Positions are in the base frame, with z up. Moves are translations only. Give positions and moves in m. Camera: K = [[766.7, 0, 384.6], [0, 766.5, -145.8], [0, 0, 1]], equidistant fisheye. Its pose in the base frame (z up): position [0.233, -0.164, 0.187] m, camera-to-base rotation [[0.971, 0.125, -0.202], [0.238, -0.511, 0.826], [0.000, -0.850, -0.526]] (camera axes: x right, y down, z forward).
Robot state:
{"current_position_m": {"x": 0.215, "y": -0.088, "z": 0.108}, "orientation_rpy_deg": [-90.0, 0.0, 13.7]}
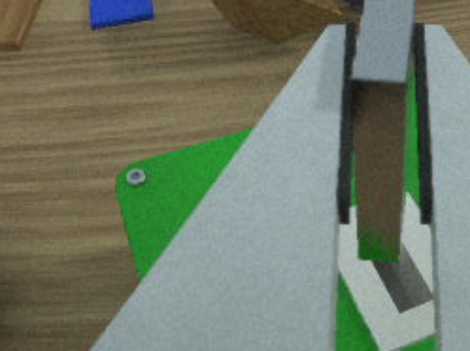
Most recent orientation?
[-90.0, 0.0, 13.7]

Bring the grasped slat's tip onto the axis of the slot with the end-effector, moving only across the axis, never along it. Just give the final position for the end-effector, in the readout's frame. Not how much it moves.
{"x": 0.217, "y": -0.087, "z": 0.108}

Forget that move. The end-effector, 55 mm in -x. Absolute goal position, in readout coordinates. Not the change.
{"x": 0.160, "y": -0.088, "z": 0.108}
